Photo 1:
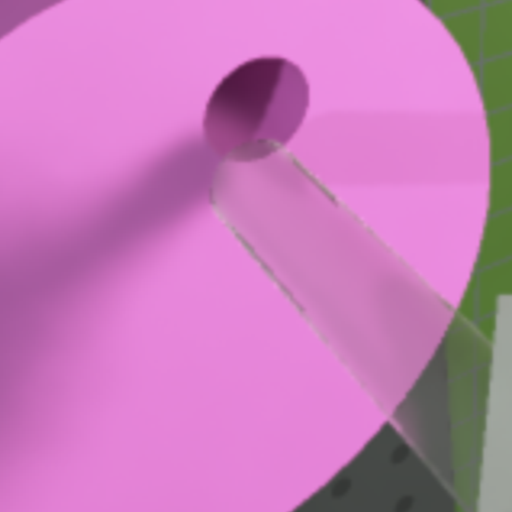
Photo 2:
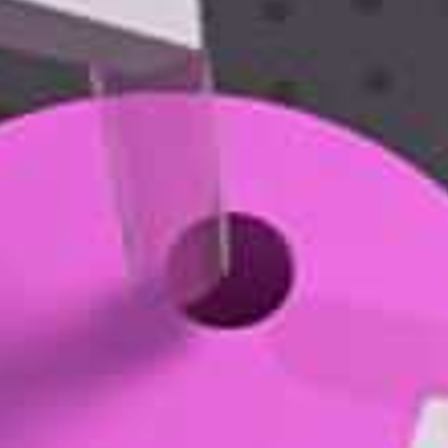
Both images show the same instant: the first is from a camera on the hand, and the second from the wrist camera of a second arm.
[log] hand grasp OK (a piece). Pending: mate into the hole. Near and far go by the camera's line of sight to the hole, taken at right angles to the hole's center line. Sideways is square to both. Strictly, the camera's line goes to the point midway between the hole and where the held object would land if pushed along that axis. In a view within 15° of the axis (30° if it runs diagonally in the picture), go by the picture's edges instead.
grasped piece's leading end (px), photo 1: (250, 179)
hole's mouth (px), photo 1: (257, 109)
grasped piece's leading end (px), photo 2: (178, 263)
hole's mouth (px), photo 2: (230, 270)
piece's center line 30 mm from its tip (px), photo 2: (151, 79)
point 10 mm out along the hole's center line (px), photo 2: (222, 225)
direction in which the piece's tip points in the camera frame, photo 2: [-0.04, 0.53, 0.85]
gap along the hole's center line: 8.3 mm
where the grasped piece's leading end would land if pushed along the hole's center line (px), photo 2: (186, 299)
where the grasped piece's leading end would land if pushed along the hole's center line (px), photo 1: (223, 143)
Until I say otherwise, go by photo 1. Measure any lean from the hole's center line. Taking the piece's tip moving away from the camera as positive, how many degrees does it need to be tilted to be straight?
-4°
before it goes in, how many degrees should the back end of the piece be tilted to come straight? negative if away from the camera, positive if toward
-4°
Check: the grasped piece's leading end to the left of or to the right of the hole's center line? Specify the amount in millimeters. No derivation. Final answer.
left, 5.3 mm
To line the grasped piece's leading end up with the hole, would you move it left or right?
right
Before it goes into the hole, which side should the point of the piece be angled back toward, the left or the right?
It should be angled back toward the right.
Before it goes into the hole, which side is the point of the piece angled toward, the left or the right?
It's angled toward the left.
